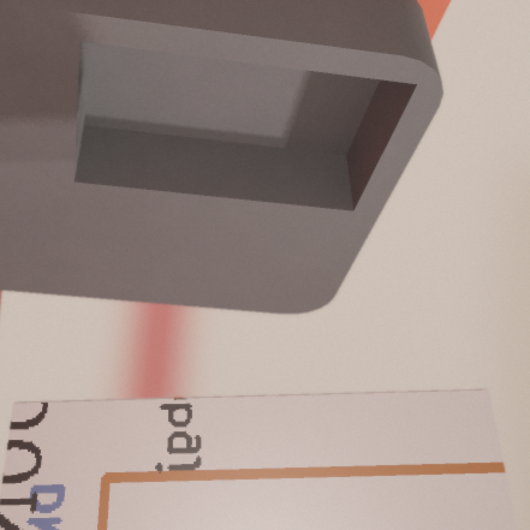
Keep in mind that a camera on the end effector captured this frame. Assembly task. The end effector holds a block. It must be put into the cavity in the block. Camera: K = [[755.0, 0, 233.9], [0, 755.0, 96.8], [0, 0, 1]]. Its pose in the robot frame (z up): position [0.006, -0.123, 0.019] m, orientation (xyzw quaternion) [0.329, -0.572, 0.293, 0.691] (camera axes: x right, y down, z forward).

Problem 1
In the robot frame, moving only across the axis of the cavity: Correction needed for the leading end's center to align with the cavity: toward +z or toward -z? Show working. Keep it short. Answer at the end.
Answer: Move to the right ≈ -2.2 mm, along [0.18, 0.03, 0.98]
Move away from the viewer ≈ 0.8 mm, along [-0.97, -0.15, 0.19]
z: -2.2 × 0.98 + 0.8 × 0.19 = -2.0 mm
So: -z

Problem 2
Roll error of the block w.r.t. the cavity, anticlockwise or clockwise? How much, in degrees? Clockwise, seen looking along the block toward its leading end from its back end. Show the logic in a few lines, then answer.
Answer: Across its leading end, its midline runs from (49, 432) to (455, 421)
Matched to the cavity, that would run from (43, 423) to (443, 430)
So it's rolled about 12° anticlockwise
So: 12° anticlockwise

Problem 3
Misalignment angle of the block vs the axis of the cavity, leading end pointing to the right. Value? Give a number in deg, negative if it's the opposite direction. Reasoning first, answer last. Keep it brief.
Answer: Leading end at (251, 427)
10 mm back along its center line: (254, 520)
If it were straight, that would be at (253, 517)
The difference has a component of 1.4 px to the right
At about 8.75 px/mm, that's 1.4 / 8.75 = 0.2 mm
Its back end leans asin(0.2 / 10) = 1° that way, so its leading end points to the left
So: -1

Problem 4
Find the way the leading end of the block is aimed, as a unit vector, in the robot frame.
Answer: [0.30, -0.95, -0.04]

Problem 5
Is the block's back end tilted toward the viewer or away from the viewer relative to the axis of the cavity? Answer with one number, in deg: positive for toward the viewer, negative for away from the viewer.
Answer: -9

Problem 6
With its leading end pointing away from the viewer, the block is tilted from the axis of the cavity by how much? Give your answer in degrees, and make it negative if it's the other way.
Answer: -9

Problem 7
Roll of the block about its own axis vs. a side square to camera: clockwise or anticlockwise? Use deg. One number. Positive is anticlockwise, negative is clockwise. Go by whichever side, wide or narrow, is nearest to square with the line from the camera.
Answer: 0

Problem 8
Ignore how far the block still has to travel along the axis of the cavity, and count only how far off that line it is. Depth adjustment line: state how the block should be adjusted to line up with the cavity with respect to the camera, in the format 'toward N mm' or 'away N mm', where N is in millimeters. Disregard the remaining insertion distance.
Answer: away 0.8 mm

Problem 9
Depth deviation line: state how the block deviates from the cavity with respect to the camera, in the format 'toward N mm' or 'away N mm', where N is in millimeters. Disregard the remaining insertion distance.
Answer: toward 0.8 mm

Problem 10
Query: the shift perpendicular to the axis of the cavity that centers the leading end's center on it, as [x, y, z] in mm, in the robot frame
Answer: [-1.2, -0.2, -2.0]

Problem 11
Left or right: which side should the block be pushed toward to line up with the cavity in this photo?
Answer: left

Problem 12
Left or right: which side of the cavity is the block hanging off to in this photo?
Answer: right

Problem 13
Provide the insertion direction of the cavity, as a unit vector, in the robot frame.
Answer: [0.15, -0.99, 0.00]

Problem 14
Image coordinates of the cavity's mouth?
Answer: (233, 136)

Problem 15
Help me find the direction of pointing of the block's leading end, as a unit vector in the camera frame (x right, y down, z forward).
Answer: [-0.02, -0.82, 0.57]

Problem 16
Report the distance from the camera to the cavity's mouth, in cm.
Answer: 12.6 cm

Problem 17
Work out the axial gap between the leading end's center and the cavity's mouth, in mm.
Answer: 47.6

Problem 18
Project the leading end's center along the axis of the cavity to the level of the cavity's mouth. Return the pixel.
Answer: (246, 133)

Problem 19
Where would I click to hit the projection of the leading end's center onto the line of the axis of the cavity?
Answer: (234, 429)
